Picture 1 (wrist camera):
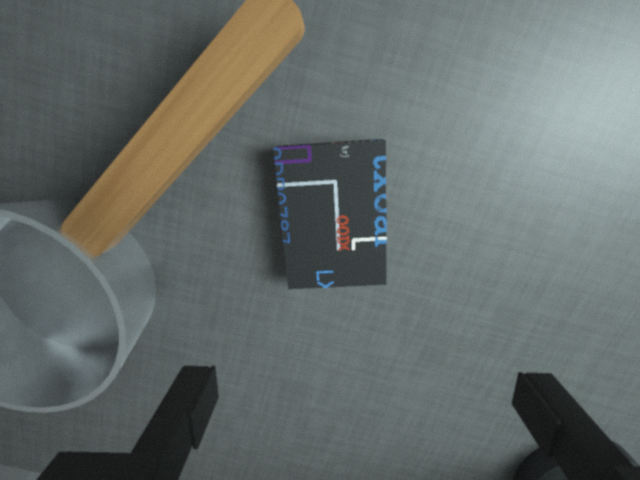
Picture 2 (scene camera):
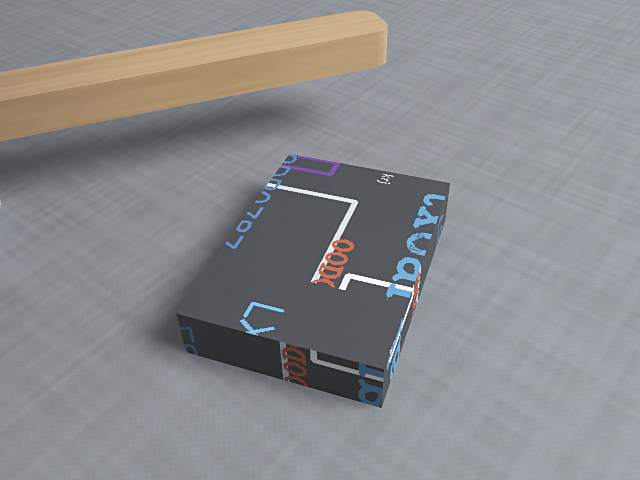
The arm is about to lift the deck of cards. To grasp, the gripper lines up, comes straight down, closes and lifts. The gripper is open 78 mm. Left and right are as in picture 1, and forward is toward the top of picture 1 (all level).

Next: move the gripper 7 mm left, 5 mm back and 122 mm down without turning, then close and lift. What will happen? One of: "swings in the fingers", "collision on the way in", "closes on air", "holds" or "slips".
holds

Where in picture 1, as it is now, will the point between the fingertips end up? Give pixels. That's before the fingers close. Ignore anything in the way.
(332, 247)

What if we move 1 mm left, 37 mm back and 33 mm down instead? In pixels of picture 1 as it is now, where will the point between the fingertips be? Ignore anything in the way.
(349, 402)
